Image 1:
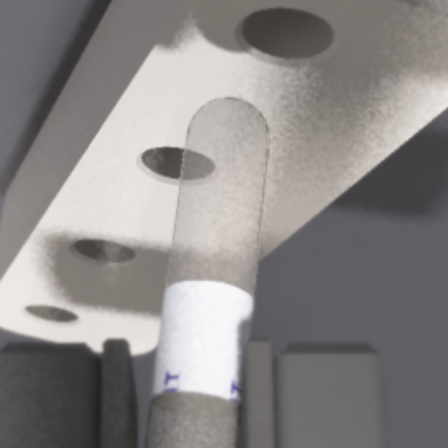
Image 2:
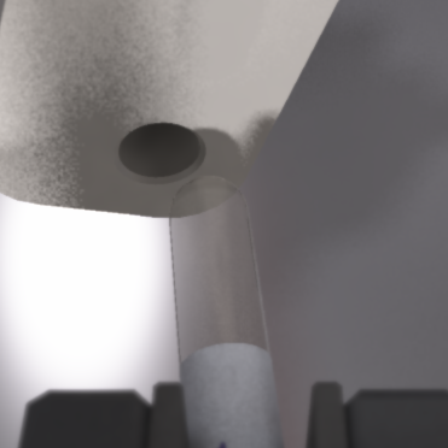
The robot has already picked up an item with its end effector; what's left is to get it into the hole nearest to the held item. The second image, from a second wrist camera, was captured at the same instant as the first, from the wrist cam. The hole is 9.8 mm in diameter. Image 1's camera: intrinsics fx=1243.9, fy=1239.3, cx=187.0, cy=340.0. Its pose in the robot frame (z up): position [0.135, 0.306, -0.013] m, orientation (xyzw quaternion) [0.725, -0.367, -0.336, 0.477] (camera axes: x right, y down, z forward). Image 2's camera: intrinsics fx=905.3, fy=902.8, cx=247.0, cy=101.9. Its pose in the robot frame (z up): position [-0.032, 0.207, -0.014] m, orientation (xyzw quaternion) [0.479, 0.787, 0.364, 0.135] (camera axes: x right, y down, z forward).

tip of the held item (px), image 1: (232, 103)
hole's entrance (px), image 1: (286, 38)
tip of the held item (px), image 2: (205, 185)
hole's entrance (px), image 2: (159, 154)
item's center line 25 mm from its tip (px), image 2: (228, 393)
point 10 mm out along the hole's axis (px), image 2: (166, 221)
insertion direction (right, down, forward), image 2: [-0.14, -0.70, 0.70]
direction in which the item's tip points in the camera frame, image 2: [-0.12, -0.72, 0.69]
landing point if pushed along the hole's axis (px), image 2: (199, 138)
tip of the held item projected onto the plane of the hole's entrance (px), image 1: (240, 44)
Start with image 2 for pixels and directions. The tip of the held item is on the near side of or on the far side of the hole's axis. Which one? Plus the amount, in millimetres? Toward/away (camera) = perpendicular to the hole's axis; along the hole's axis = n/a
near side, 2.0 mm
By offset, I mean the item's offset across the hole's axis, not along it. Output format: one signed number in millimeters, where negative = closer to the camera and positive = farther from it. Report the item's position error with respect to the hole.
-2.0
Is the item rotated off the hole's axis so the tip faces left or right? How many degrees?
right, 1 degree
